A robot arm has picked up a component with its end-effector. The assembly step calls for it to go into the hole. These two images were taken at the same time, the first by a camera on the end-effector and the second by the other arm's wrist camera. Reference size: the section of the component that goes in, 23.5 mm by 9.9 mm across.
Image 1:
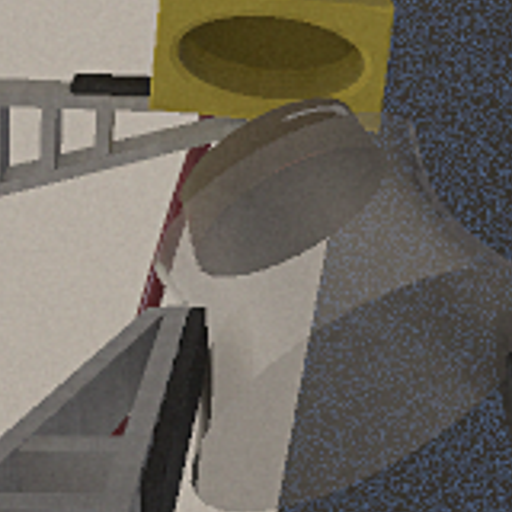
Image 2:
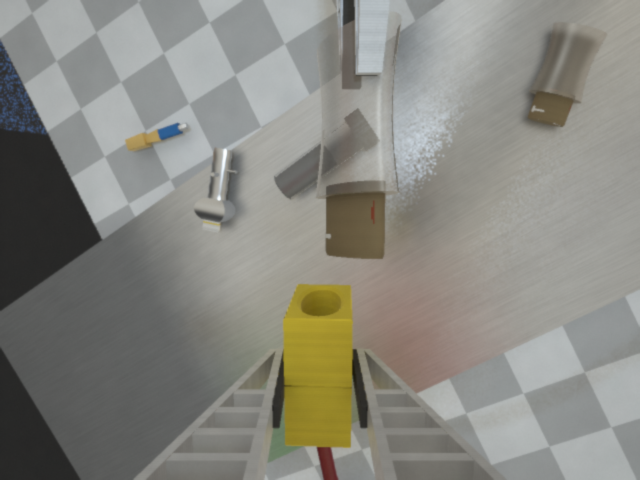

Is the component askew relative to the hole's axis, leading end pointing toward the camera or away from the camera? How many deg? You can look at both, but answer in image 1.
toward, 0.9°
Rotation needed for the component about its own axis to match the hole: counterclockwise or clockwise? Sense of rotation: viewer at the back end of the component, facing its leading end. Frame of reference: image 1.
clockwise
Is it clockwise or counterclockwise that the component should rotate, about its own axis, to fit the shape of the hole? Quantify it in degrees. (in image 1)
clockwise, 35.0°
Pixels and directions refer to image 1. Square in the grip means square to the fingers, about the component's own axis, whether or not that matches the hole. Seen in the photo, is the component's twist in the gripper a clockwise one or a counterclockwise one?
It's a counterclockwise twist.
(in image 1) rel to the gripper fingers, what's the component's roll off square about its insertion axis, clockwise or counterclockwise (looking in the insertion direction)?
counterclockwise
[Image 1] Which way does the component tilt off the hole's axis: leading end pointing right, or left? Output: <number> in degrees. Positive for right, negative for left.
-8.7
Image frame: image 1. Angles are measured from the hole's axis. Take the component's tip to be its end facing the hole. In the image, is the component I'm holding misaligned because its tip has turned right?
No
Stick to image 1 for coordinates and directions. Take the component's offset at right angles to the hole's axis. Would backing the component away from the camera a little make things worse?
Yes
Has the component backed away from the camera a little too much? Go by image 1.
Yes
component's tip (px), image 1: (265, 152)
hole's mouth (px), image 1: (271, 59)
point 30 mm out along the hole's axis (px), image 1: (271, 128)
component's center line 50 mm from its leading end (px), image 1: (348, 339)
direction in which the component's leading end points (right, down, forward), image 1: [-0.21, -0.20, 0.96]
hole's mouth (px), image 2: (321, 299)
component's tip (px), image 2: (353, 256)
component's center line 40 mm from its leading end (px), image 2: (354, 109)
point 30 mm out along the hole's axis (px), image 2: (321, 191)
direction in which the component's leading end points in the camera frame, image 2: [-0.01, 1.00, 0.02]
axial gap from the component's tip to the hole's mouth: 12.3 mm
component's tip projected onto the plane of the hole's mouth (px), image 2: (352, 299)
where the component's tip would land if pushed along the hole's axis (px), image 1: (266, 123)
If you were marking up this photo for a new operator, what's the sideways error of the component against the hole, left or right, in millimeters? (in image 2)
Right, 8.7 mm
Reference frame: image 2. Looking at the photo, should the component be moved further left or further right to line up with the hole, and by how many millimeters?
Further left, 8.7 mm
